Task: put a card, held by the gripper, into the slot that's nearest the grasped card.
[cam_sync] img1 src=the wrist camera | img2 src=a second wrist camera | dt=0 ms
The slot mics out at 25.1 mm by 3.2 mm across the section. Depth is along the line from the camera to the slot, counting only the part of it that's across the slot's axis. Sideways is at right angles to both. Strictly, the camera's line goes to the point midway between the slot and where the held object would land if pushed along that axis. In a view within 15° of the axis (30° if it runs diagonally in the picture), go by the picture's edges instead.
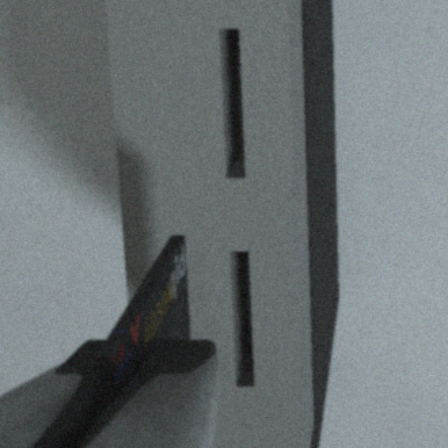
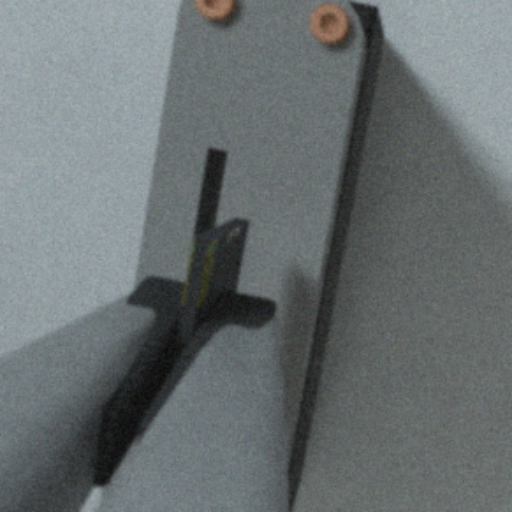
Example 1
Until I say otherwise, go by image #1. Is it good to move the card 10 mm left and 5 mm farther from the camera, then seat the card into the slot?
Not yet. That move goes the wrong way. Shift the card 10 mm right and 5 mm farther from the camera. Then push it straight in.
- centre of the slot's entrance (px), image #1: (242, 320)
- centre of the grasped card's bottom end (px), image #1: (182, 305)
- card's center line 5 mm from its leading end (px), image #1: (174, 323)
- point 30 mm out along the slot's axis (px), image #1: (200, 437)
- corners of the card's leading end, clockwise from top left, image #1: (171, 234), (185, 234), (193, 375), (180, 375)
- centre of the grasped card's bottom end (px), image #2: (228, 296)
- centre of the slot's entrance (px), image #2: (204, 226)
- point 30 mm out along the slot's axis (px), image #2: (161, 250)
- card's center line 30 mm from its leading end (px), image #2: (188, 333)
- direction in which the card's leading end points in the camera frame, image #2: [-0.04, -0.13, 0.99]
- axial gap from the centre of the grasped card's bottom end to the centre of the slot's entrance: 10 mm
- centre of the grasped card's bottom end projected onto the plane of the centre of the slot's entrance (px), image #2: (239, 285)
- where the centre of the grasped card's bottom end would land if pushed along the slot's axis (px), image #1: (198, 274)
